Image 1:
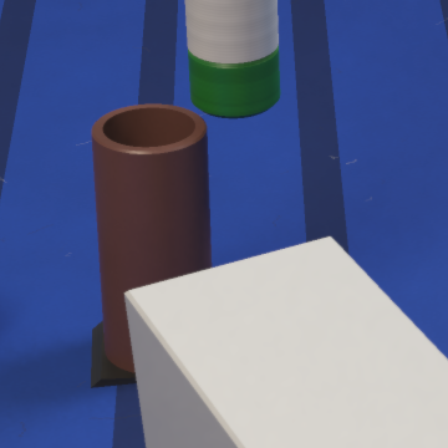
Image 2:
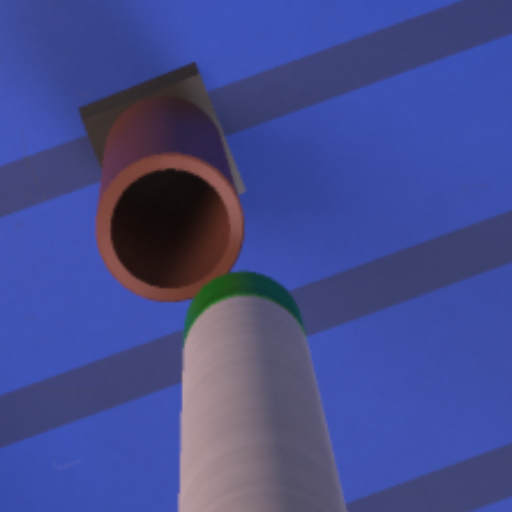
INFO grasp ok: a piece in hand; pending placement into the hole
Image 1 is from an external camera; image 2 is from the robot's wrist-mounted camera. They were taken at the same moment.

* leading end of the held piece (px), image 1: (235, 100)
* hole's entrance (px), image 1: (149, 127)
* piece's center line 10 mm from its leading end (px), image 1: (233, 52)
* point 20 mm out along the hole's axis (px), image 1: (144, 27)
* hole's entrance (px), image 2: (170, 228)
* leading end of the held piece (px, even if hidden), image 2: (243, 328)
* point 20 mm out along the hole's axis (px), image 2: (173, 270)
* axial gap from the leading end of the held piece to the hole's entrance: 2.7 mm
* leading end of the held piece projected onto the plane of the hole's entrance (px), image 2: (241, 321)
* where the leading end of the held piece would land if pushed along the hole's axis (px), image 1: (236, 113)

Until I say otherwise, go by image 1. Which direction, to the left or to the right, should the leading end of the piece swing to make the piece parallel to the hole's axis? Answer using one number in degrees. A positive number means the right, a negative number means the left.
-1

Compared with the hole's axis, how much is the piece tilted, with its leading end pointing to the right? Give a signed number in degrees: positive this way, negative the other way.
1

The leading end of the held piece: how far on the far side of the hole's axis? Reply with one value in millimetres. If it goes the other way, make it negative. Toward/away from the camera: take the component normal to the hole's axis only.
4.8

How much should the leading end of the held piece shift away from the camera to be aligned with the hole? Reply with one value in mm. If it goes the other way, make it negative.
-4.8

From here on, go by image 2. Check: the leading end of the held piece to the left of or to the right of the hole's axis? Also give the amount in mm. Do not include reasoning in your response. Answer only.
8.1 mm right

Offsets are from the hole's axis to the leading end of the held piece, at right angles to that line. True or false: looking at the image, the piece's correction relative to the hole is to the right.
False
